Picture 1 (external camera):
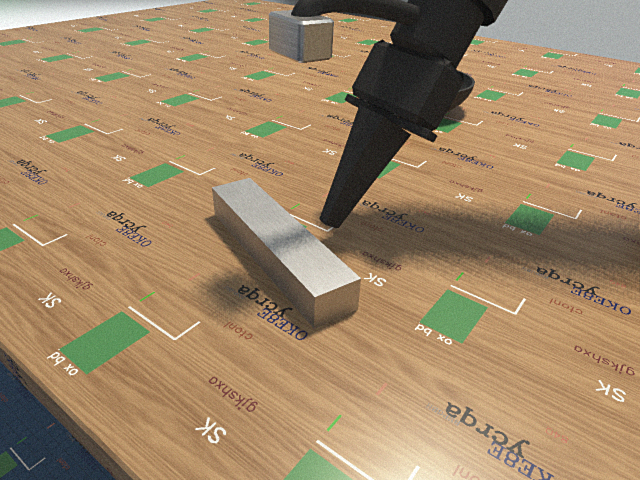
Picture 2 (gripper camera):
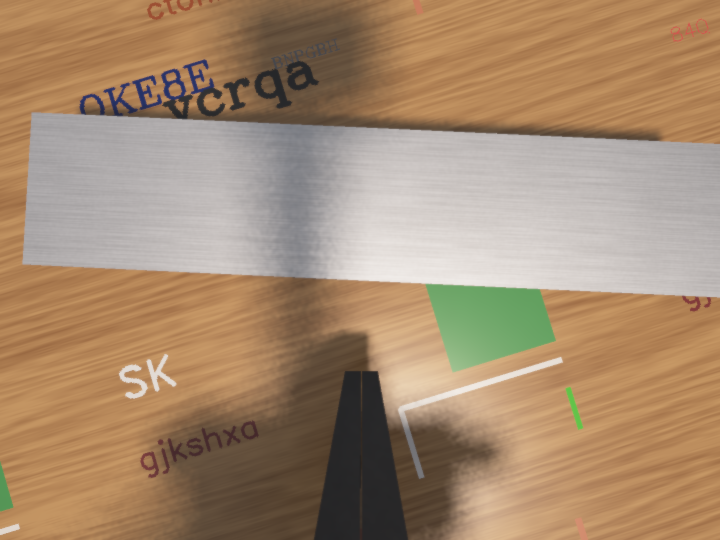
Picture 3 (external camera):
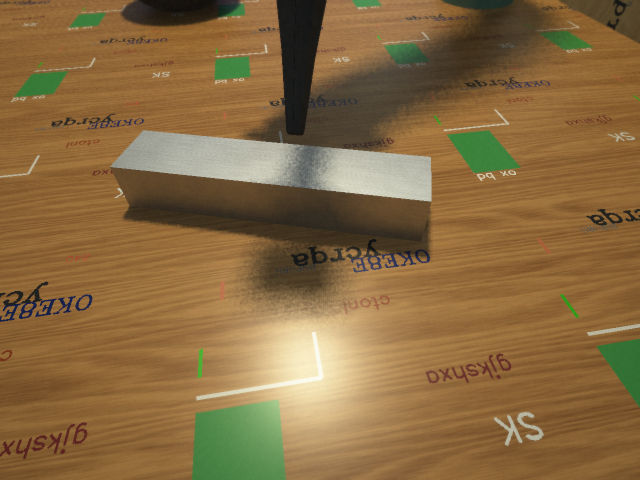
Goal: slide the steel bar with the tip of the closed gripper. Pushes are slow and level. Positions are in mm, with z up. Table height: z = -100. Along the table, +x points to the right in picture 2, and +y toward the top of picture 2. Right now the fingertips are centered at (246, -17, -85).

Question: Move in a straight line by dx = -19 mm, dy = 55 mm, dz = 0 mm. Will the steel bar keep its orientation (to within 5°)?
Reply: No.
